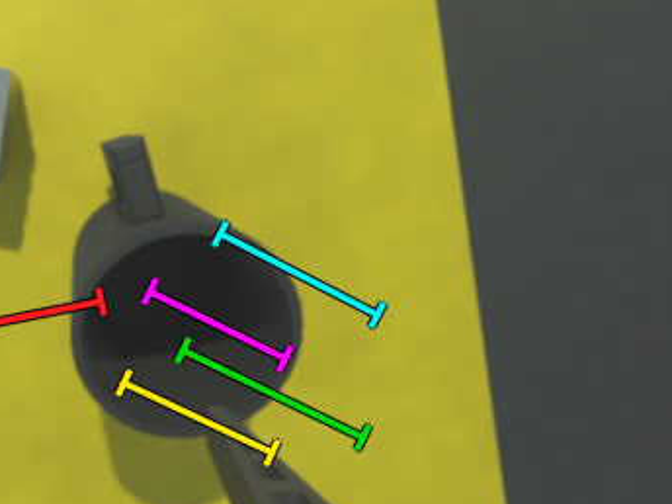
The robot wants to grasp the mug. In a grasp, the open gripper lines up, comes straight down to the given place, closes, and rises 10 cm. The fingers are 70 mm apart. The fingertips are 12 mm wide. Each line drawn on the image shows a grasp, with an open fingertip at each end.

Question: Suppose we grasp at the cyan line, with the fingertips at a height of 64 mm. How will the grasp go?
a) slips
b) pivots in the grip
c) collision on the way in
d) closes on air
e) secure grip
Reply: c
